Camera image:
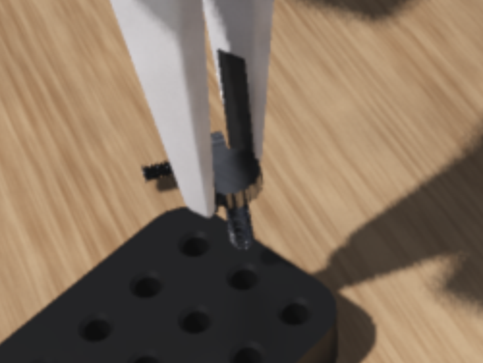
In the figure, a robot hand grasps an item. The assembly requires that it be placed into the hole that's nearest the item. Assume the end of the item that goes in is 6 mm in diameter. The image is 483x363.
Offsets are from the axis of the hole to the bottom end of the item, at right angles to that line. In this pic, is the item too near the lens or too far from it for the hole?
Too far
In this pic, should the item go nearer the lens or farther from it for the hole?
Nearer
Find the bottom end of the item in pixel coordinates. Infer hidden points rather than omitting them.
[243, 240]
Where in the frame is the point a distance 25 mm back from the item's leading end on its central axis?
[230, 171]
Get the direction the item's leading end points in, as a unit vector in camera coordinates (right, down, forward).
[0.05, 0.55, 0.83]
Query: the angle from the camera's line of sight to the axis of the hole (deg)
39°
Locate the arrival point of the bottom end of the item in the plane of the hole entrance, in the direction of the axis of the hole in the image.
[247, 267]
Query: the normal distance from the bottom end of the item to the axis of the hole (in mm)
3.1 mm
